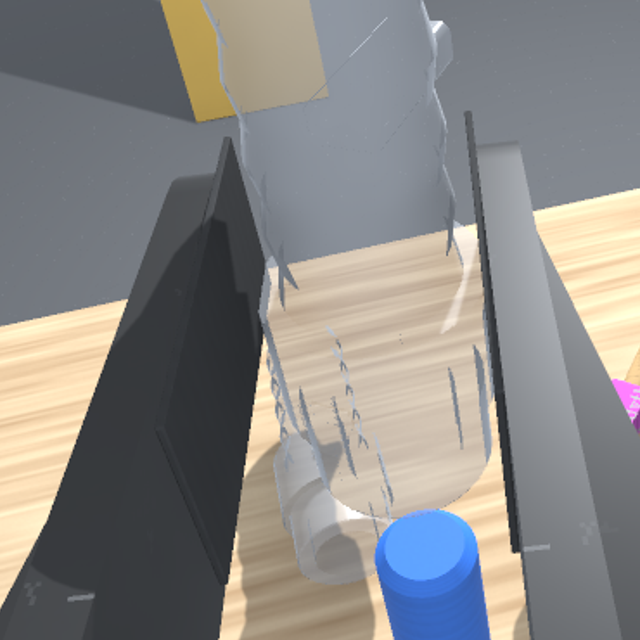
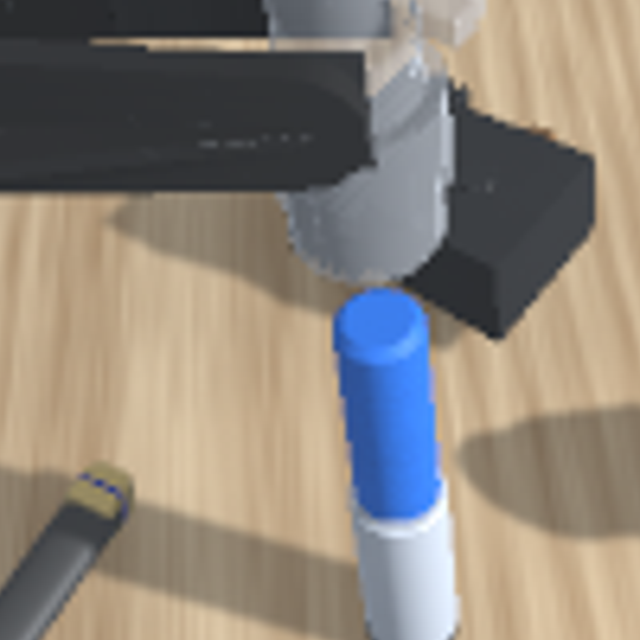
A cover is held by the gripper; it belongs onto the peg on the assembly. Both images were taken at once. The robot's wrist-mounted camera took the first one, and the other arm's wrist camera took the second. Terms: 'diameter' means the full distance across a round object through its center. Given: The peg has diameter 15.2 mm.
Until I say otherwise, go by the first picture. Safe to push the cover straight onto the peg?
Yes. It's lined up and straight, so slide it straight on.
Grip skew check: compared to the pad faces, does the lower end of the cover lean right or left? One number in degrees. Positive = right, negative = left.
0
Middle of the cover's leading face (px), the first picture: [405, 447]
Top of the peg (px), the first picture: [424, 544]
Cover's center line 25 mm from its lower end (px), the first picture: [377, 307]
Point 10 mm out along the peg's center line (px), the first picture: [416, 502]
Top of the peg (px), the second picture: [378, 318]
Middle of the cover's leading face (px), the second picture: [367, 226]
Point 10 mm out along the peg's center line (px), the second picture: [373, 277]
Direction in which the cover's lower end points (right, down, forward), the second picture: [0.09, 0.73, 0.68]
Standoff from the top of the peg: 22 mm
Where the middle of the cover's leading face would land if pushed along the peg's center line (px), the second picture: [377, 318]
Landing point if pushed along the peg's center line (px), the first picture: [424, 545]
